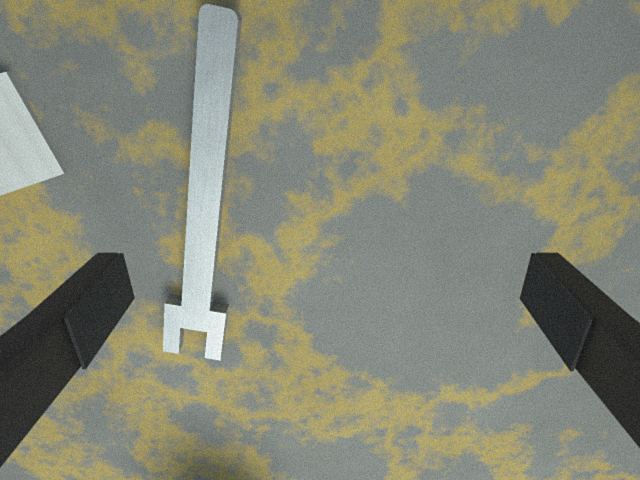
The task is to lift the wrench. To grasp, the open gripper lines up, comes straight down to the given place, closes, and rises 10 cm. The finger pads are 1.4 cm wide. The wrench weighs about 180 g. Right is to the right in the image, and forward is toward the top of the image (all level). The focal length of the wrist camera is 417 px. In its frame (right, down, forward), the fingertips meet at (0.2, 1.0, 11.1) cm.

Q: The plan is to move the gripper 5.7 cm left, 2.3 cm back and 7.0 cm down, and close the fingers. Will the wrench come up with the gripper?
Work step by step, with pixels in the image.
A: Open fingertips: (78, 235) and (315, 234)
Their height above the table: 1.6 cm
Way in: clear.
Between the pads: nothing. They close 0.7 cm short of it.
Answer: No.

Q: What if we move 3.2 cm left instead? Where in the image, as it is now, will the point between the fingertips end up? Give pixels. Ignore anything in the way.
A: (206, 275)

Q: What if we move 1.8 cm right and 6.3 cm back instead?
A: (376, 435)
